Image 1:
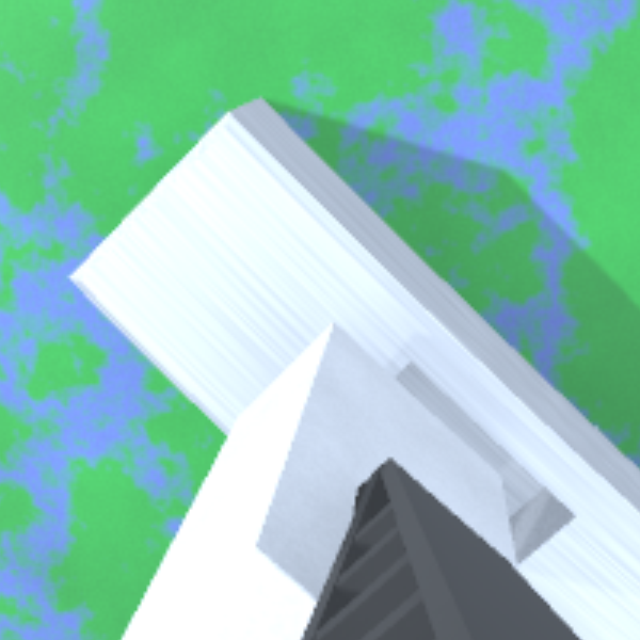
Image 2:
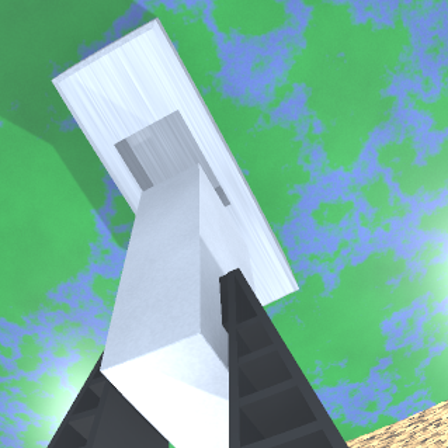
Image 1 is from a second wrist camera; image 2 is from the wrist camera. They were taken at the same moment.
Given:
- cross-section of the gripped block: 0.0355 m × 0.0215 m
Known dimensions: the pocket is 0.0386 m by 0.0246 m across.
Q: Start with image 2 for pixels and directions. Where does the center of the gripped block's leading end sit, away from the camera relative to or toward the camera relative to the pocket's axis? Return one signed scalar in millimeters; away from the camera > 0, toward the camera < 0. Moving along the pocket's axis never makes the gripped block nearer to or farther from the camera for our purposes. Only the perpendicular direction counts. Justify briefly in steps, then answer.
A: Image 2: tip at (196, 220), pocket at (173, 175)
Image 1: tip at (369, 446), pocket at (441, 489)
Let g be the gap along the axis, d the offset away from image 2's camera, and s the offset to the right in image 2
s ≈ 6.4 mm
In image 2 it looks 15.4 mm out along the axis: 0.35 g + 0.94 d - 0.05 s = 15.4
In image 1 it looks -5.9 mm out along the axis: 0.42 g - 0.83 d + 0.36 s = -5.9
Solving: g = 7.8 mm, d = 13.8 mm
Answer: 13.8
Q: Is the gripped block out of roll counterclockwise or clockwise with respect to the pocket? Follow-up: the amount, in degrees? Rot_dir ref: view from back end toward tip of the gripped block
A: 1 degree counterclockwise
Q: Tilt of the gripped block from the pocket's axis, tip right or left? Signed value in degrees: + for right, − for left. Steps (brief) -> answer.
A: Tip at (196, 220)
50 mm back along its center line: (195, 314)
If it were straight, that would be at (206, 308)
The difference has a component of 11.2 px left
At about 4.05 px/mm, that's 11.2 / 4.05 = 2.8 mm
Its back end leans asin(2.8 / 50) = 3° that way, so its tip points right
Answer: 3
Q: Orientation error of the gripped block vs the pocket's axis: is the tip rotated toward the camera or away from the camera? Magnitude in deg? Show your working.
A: Tip at (196, 220)
50 mm back along its center line: (195, 314)
If it were straight, that would be at (206, 308)
The difference has a component of 5.5 px away from the camera
At about 3.21 px/mm, that's 5.5 / 3.21 = 1.7 mm
Its back end leans asin(1.7 / 50) = 2° that way, so its tip points toward the camera
Answer: 2 degrees toward
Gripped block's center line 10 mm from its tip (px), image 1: (366, 469)
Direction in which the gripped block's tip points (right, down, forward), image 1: [-0.01, -0.02, 1.00]
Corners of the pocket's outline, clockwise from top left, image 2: (113, 144), (178, 109), (230, 204), (169, 234)
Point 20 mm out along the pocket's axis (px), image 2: (174, 198)
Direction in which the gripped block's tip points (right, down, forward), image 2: [0.00, -0.42, 0.91]
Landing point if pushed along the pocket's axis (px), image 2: (195, 210)
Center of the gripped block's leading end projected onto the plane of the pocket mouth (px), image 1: (374, 428)
